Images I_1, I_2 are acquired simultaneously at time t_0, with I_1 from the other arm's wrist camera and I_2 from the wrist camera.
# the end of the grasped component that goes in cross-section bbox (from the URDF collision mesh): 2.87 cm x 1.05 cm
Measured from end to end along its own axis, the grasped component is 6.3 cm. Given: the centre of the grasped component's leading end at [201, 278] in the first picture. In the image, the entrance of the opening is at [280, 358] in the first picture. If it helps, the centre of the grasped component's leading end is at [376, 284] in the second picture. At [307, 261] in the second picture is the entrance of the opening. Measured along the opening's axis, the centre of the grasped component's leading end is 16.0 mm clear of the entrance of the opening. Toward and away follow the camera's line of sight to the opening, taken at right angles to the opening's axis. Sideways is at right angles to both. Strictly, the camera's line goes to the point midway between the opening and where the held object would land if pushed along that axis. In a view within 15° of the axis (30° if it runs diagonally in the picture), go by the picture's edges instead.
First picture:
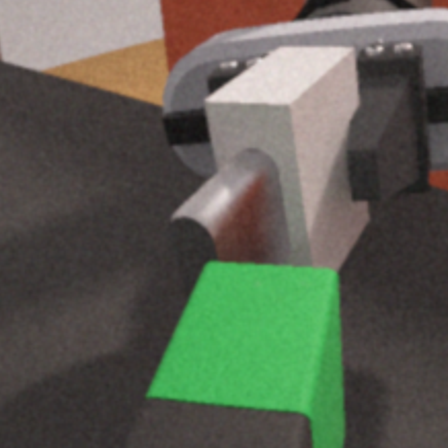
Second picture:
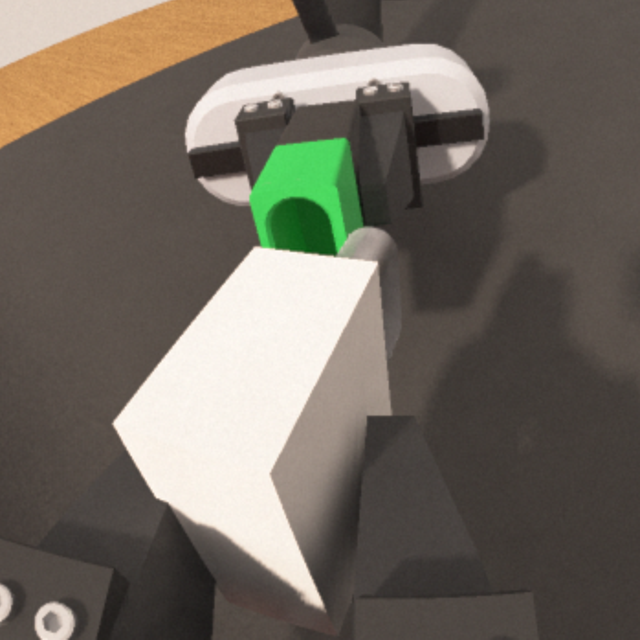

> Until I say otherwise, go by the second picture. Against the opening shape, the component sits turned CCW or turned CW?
CW
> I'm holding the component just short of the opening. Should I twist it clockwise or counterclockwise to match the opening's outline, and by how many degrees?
Counterclockwise, 4 degrees.
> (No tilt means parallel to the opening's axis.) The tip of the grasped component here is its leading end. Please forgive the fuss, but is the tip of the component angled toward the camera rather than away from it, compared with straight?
Yes
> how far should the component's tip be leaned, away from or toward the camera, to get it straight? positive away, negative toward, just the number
+4°
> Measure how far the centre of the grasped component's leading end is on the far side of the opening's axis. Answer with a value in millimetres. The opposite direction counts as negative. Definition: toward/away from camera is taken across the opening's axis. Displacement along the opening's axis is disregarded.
-8.8
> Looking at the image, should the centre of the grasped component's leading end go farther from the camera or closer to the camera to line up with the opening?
farther
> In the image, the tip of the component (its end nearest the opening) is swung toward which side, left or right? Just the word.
right
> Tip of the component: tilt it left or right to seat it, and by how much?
Left by 13°
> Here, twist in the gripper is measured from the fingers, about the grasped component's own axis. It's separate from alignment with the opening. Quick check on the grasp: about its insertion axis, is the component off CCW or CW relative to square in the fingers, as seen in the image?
CCW
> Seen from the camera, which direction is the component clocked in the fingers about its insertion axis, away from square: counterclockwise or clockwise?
counterclockwise
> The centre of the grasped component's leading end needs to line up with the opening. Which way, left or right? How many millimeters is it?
left, 15.8 mm
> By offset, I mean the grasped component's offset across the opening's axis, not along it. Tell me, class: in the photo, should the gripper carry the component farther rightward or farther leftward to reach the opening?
It should carry it farther leftward.
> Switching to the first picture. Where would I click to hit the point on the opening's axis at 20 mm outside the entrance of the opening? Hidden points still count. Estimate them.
[299, 285]
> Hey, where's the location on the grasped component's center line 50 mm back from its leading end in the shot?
[306, 159]
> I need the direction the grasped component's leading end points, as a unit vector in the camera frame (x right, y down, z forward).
[-0.31, 0.50, -0.81]
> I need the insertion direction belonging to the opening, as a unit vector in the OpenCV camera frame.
[-0.07, 0.52, -0.85]
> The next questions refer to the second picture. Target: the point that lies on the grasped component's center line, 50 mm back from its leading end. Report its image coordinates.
[279, 481]
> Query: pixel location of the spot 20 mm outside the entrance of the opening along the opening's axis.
[293, 315]
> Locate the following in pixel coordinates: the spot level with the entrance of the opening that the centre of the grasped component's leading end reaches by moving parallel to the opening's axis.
[380, 243]
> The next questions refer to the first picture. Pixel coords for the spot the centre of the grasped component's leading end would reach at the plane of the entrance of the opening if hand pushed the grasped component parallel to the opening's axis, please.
[175, 335]
